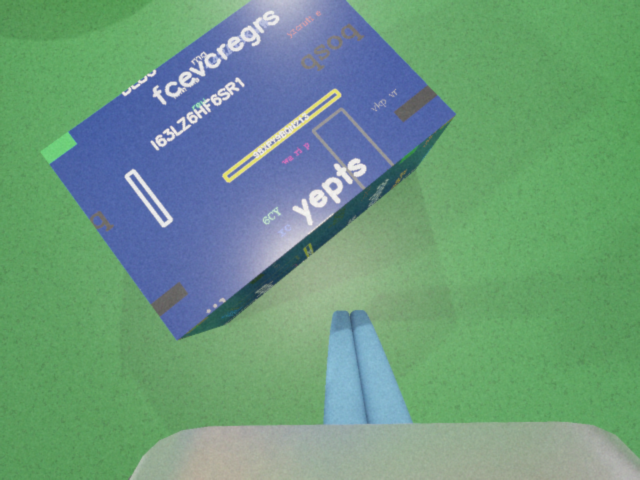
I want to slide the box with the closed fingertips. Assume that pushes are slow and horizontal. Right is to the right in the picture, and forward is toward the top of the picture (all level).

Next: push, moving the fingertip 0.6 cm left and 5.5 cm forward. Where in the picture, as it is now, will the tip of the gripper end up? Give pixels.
[333, 195]

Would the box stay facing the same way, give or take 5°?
No.

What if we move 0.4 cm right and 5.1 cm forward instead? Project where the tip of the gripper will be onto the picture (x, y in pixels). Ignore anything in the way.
[356, 203]
